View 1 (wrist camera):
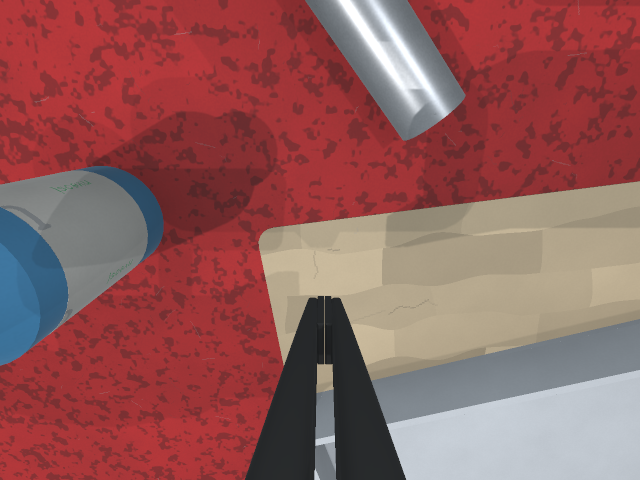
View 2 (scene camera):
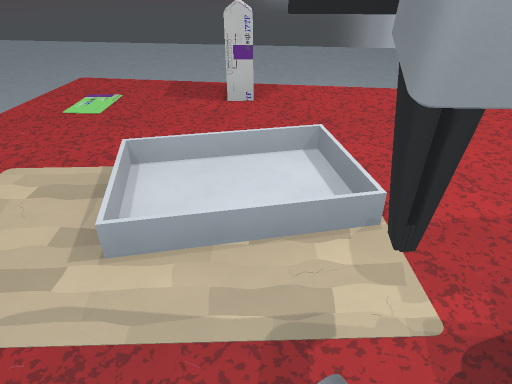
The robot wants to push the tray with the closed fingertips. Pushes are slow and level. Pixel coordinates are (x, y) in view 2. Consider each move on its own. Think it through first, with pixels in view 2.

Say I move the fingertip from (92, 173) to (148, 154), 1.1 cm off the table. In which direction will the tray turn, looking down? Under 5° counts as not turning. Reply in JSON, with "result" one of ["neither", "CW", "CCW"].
Center of mass: (236, 183)
Looking along the push, its line passes 10.0 cm left of the center of mass.
Pushing on the left turns it clockwise.
Answer: {"result": "CW"}

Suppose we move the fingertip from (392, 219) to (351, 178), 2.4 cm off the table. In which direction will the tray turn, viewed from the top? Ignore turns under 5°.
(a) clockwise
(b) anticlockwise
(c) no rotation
Center of mass: (236, 183)
Looking along the push, its line passes 8.6 cm right of the center of mass.
Pushing on the right turns it counterclockwise.
Answer: b

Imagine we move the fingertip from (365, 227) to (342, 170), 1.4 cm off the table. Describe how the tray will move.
Center of mass: (236, 183)
Looking along the push, its line passes 9.4 cm right of the center of mass.
Pushing on the right turns it counterclockwise.
Answer: It slides, and turns counterclockwise by about 25° (seen from above).

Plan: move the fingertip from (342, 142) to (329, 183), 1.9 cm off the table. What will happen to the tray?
Center of mass: (236, 183)
Looking along the push, its line passes 7.9 cm left of the center of mass.
Pushing on the left turns it clockwise.
Answer: It slides, and turns clockwise by about 20° (seen from above).

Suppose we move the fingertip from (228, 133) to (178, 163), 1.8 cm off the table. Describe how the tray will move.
Center of mass: (236, 183)
Looking along the push, its line passes 5.6 cm right of the center of mass.
Pushing on the right turns it counterclockwise.
Answer: It slides, and turns counterclockwise by about 25° (seen from above).

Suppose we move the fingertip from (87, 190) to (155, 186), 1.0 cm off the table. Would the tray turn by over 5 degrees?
Center of mass: (236, 183)
Looking along the push, its line passes 0.1 cm right of the center of mass.
That leaves almost no lever to turn it.
Answer: No.
